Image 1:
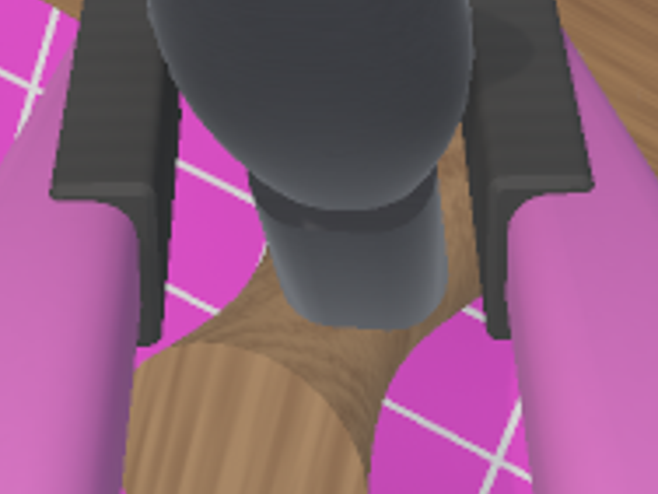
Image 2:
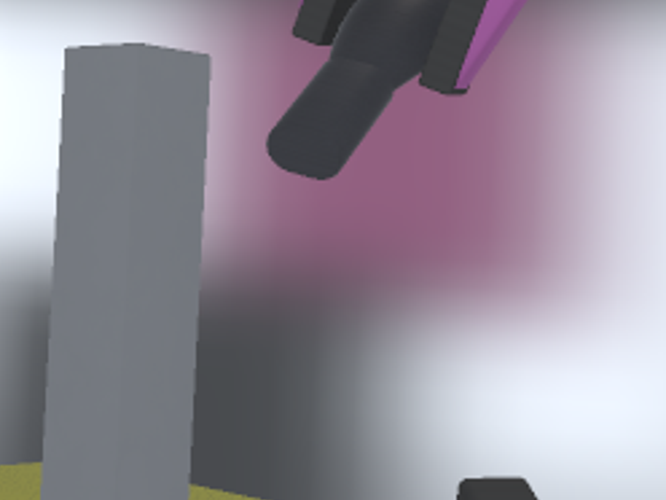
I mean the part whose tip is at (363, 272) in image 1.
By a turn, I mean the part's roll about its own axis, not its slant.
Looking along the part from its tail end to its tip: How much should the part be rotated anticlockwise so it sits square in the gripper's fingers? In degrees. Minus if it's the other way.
6

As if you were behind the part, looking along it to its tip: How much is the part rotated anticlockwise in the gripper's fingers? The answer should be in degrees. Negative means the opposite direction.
-6

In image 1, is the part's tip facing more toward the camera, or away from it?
away
